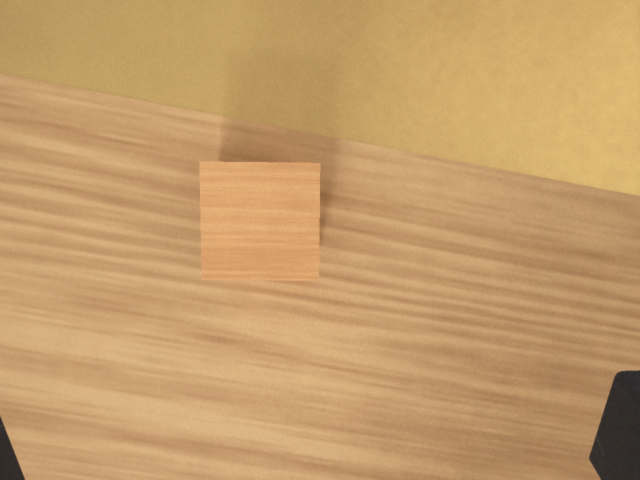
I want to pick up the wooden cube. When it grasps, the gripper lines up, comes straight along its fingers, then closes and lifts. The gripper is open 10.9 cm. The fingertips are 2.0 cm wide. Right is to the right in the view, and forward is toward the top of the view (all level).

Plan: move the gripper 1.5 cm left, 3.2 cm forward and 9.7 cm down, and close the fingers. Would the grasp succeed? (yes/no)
yes

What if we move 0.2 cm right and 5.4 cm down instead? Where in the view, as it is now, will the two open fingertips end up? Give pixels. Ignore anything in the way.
(122, 343) and (505, 331)
